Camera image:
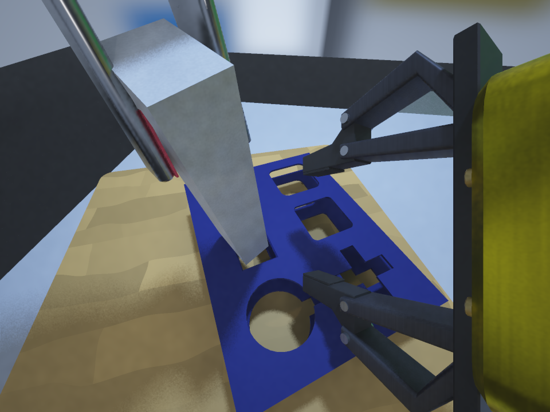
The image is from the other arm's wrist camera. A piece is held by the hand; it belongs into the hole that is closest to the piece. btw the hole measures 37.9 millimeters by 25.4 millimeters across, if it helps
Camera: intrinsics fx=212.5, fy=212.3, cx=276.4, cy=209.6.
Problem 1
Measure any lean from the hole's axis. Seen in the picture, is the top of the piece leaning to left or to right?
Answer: left
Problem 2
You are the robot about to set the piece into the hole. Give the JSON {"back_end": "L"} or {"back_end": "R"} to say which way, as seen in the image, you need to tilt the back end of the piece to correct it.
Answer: {"back_end": "R"}
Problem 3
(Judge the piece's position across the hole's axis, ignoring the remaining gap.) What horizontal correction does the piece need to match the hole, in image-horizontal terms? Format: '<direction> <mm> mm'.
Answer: right 5.4 mm
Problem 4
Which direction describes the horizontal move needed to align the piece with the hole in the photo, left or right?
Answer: Right
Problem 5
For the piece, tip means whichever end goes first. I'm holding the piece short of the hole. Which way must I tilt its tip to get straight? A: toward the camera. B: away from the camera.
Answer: A
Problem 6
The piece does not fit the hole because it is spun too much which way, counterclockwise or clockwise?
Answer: counterclockwise
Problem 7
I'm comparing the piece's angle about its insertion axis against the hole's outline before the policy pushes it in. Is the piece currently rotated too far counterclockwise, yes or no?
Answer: Yes.
